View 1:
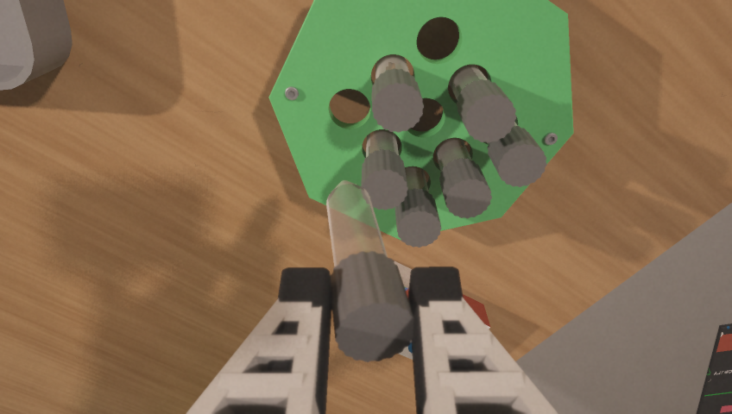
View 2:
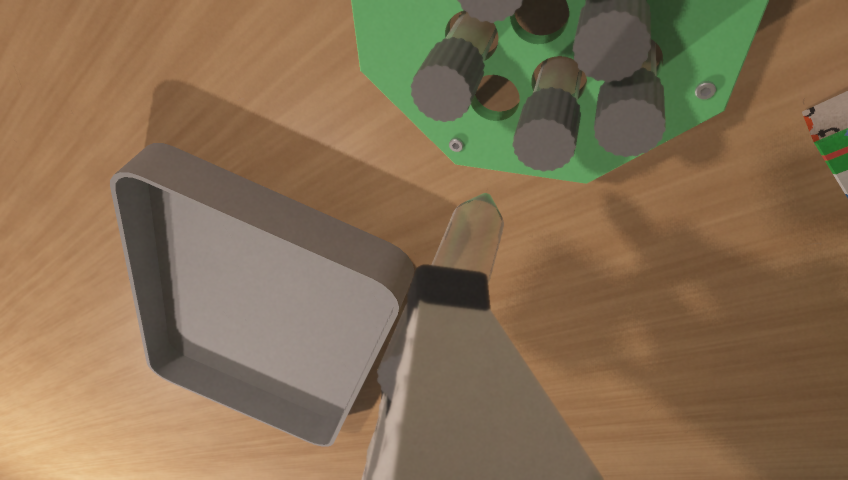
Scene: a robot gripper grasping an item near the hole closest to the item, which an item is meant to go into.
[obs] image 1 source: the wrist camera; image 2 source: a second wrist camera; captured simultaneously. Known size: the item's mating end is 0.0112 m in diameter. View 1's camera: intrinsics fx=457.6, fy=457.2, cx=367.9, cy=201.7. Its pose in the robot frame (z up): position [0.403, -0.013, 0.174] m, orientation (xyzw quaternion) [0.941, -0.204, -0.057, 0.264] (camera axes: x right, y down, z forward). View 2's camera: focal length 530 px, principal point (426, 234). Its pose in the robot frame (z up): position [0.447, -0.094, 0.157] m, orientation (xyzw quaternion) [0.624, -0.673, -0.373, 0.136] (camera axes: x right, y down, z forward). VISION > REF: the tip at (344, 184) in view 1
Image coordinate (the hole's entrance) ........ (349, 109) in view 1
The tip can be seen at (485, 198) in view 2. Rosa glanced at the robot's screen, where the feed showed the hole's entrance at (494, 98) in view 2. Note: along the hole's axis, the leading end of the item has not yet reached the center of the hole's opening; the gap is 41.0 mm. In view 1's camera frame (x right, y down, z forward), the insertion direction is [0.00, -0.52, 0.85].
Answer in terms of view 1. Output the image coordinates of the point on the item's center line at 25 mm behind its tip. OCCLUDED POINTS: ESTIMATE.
(355, 236)

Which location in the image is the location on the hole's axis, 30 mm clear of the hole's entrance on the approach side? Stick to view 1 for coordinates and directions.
(345, 145)

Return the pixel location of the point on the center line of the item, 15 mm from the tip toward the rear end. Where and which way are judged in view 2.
(473, 235)

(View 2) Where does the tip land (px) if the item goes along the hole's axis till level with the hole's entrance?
(515, 106)

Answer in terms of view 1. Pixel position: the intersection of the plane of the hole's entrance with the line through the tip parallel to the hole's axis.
(349, 127)

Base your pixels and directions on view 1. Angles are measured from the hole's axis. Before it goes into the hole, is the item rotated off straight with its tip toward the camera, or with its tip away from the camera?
It's rotated with its tip away from the camera.

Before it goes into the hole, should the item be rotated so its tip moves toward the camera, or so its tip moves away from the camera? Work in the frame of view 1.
It should be rotated so its tip moves toward the camera.

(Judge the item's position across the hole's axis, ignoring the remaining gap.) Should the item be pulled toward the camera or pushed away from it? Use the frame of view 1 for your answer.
pulled

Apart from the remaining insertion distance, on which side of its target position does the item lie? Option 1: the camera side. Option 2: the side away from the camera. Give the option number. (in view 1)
2

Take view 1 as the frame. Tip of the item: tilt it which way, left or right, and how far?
8.1° to the right

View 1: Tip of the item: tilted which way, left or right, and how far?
8.1° to the left

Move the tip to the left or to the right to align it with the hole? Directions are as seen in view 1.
left

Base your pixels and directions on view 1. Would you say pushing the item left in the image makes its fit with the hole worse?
No

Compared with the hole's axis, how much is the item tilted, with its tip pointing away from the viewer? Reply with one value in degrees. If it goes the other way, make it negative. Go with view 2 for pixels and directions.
+8.3

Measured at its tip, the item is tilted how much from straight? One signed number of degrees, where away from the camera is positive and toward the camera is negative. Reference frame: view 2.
+8.3°

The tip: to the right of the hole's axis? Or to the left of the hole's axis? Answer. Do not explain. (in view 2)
right

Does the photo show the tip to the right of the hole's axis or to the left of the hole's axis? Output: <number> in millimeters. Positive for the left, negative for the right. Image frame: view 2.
-6.5
